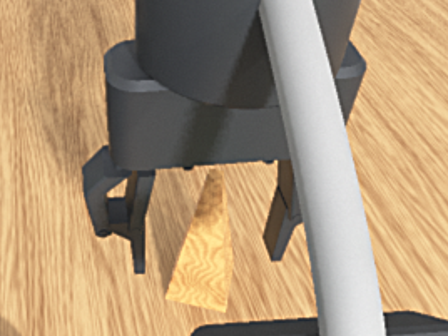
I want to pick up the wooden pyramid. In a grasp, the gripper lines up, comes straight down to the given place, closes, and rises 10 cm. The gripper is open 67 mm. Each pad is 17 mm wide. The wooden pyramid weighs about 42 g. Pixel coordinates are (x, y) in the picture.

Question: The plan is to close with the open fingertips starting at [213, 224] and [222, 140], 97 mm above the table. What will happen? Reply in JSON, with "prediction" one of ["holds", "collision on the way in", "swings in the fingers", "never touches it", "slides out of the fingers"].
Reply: {"prediction": "holds"}
